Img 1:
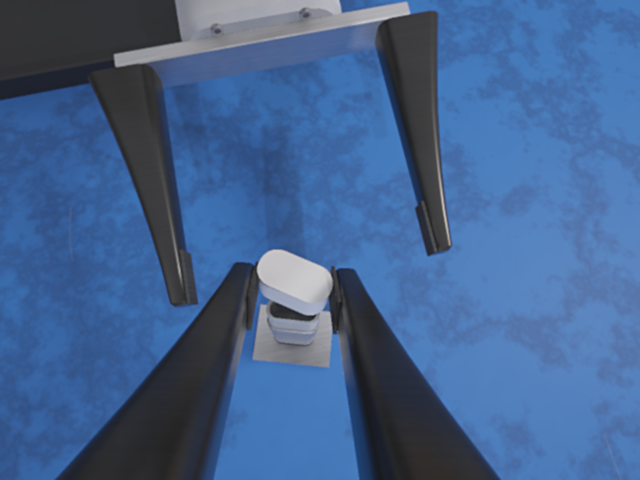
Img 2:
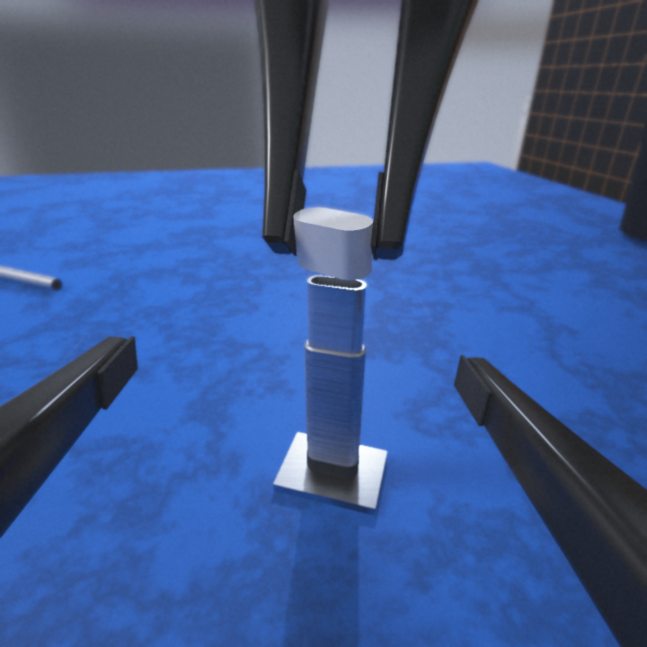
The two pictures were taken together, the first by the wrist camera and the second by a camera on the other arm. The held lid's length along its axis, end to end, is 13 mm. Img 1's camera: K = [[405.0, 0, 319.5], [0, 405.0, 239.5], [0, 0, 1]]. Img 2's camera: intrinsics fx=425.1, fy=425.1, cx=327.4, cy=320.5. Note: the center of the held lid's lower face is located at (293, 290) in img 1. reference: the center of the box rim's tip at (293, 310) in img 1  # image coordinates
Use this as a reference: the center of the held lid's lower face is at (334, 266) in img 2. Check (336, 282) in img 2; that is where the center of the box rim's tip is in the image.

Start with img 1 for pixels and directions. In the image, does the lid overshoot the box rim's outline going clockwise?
Yes.
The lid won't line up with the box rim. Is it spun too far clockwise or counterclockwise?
It's spun 17° too far clockwise.
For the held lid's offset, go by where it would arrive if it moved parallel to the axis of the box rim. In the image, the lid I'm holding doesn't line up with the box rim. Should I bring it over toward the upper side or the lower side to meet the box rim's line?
lower
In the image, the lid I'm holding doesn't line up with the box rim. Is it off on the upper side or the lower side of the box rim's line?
upper
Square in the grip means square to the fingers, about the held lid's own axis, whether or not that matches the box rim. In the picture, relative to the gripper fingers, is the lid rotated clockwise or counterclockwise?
It's rotated clockwise.
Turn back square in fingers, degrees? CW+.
-21°
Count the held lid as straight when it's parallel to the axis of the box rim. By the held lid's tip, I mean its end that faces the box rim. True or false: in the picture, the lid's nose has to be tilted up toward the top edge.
True
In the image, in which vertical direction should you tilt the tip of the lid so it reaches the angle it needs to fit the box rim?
Up
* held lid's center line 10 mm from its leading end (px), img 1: (294, 279)
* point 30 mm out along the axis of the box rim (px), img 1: (292, 290)
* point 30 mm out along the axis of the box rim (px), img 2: (339, 170)
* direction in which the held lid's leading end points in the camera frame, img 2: [0.04, 0.82, 0.56]
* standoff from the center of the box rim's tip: 6.7 mm
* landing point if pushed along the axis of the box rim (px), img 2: (333, 289)
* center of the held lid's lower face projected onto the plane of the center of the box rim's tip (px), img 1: (293, 294)
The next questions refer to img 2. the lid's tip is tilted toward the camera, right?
no
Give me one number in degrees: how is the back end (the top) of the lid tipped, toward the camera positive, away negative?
+5°
